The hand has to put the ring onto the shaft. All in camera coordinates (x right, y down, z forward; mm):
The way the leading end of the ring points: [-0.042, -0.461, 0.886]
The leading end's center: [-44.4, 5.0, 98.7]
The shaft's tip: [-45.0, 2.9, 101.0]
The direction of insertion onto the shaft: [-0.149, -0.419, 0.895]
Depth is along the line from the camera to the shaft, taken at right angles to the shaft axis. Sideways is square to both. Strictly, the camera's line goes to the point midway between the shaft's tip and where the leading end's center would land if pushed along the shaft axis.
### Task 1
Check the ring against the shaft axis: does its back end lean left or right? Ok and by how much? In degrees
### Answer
left, 4°
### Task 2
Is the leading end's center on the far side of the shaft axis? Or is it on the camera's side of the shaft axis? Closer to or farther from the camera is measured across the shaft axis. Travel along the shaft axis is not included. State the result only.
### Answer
far side
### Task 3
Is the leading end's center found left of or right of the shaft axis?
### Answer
right
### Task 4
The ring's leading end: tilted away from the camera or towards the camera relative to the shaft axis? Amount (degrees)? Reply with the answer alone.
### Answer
towards, 5°
